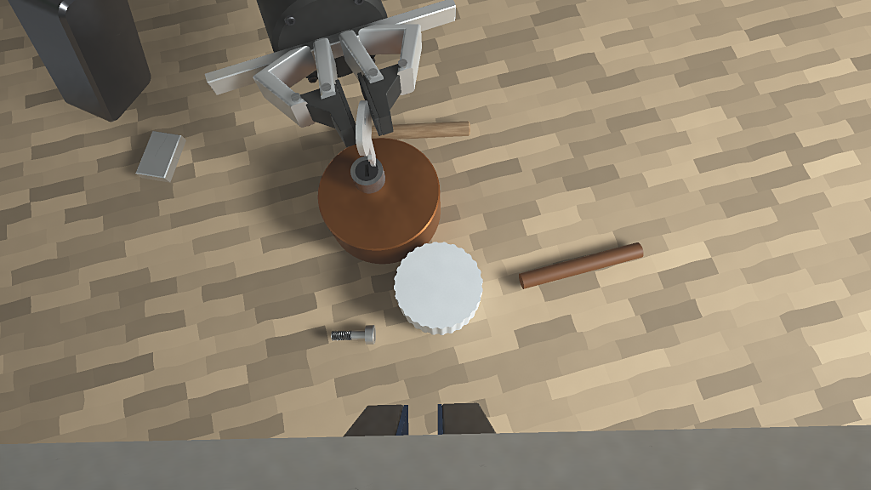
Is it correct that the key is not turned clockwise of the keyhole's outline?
No
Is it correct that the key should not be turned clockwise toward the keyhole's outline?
Yes
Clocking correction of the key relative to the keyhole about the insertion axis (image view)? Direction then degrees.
CCW 9 deg
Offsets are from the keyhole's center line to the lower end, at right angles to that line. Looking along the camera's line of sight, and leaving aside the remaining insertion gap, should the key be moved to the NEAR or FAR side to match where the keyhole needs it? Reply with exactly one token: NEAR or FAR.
FAR
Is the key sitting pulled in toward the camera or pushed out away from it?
Pulled in toward the camera, 2.3 mm.
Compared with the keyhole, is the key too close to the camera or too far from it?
Too close
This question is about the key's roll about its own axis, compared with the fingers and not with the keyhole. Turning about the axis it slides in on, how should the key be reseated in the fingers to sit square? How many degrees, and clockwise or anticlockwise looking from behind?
25 degrees anticlockwise
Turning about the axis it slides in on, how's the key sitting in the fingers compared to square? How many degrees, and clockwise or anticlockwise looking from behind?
25 degrees clockwise
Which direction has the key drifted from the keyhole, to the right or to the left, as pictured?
It has drifted to the right.
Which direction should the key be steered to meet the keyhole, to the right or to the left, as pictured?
It should be steered to the left.
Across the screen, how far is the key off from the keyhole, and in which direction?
4.9 mm to the right
